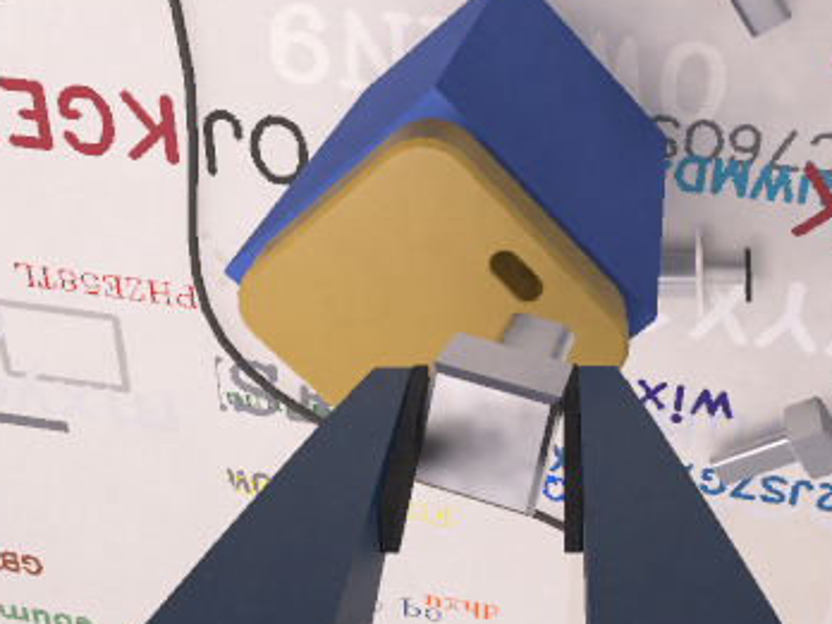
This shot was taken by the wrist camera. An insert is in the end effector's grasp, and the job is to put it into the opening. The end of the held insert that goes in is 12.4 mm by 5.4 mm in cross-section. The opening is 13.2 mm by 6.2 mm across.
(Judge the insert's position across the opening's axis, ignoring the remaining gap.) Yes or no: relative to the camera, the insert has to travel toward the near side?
No
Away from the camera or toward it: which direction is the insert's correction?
Away from the camera.
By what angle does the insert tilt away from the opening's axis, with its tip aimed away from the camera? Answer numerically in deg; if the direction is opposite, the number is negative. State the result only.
10
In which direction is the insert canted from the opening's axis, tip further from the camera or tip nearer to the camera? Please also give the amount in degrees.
Further, 10°
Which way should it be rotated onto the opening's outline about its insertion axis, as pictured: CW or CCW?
CW
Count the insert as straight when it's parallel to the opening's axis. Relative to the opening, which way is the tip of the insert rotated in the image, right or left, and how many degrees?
Right, 10 degrees
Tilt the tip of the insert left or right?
Left
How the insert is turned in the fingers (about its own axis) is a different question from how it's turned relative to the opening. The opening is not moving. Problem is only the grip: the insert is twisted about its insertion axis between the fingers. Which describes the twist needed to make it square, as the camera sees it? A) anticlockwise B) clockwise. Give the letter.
A
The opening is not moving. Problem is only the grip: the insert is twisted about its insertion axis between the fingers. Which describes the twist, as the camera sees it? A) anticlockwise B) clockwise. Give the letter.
B
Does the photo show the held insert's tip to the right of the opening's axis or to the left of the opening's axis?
Right
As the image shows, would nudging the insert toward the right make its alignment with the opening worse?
Yes
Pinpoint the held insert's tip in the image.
[538, 332]
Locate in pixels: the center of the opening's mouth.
[516, 277]
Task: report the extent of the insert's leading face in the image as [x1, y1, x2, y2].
[504, 312, 573, 353]
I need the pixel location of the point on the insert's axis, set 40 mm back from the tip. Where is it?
[486, 433]
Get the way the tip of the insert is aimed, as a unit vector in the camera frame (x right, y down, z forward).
[0.17, -0.13, 0.98]
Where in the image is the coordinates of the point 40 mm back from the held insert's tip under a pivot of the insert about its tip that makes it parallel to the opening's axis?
[534, 484]
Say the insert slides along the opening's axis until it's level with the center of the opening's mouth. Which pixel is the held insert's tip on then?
[541, 259]
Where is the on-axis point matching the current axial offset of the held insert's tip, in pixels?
[510, 352]
